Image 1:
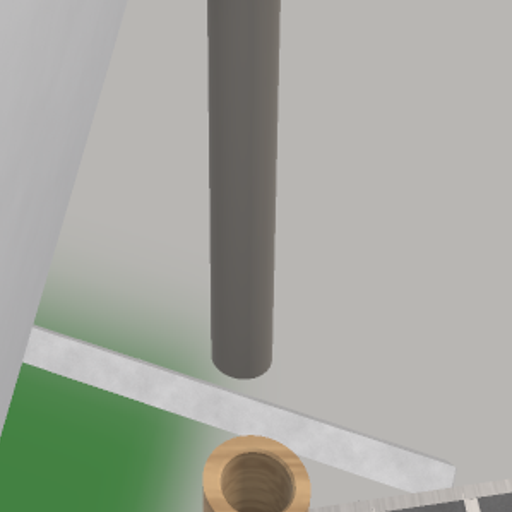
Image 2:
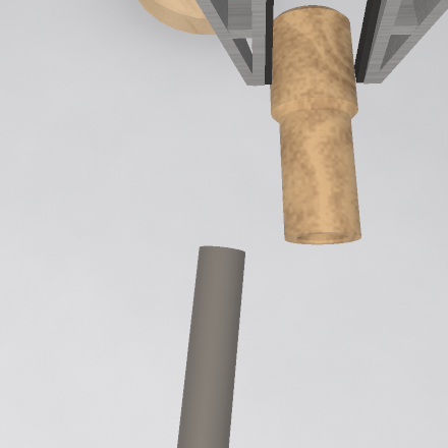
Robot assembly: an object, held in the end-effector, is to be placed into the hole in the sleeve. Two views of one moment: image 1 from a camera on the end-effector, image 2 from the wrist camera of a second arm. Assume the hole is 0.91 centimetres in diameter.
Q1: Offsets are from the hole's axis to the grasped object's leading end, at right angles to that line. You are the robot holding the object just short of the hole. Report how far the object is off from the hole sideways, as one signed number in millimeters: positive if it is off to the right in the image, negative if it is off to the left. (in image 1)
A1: -3 mm
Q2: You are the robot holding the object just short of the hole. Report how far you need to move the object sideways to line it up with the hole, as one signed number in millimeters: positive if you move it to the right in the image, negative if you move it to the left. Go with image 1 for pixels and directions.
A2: +3 mm
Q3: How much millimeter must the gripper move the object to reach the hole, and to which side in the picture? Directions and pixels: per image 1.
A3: 3 mm to the right
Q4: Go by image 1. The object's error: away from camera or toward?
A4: Away from the camera.
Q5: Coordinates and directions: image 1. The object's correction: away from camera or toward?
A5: Toward the camera.
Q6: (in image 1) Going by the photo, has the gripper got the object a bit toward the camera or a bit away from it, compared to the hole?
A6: A bit away from the camera, 18 mm.
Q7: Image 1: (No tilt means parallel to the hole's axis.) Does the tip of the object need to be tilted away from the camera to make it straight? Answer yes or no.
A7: yes
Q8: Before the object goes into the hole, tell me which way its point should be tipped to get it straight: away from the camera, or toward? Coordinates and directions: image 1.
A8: Away
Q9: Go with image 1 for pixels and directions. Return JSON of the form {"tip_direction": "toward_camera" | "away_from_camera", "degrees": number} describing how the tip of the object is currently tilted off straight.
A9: {"tip_direction": "toward_camera", "degrees": 6}
